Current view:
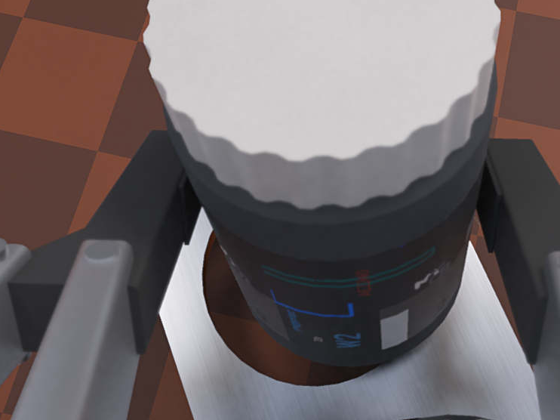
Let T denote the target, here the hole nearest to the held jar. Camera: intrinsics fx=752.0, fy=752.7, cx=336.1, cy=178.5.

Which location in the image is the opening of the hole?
(314, 270)
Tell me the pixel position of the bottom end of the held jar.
(351, 259)
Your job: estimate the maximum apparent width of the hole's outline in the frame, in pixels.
225
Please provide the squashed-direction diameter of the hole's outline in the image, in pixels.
219
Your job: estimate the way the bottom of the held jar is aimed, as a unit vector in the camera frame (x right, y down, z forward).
[0.07, 0.51, 0.86]
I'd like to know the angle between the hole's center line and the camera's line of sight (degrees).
12.9
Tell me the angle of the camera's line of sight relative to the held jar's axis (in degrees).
24.6
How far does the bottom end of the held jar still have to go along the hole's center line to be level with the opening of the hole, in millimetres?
Hard to tell when looking along the axis: roughly 0 to 18 mm. A side view would settle it.
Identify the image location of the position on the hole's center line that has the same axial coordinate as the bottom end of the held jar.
(313, 264)
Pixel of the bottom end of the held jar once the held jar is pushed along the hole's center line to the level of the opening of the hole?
(350, 265)
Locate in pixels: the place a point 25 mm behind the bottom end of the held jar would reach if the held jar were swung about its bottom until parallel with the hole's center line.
(354, 229)
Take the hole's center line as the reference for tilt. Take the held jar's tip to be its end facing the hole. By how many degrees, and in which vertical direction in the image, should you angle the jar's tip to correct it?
10.8° up
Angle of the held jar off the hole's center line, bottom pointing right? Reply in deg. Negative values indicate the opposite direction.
4.2
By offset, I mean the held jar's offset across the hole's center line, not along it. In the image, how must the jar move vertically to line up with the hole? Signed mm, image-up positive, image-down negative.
-1.0 mm
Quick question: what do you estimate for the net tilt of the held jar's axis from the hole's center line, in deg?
11.7
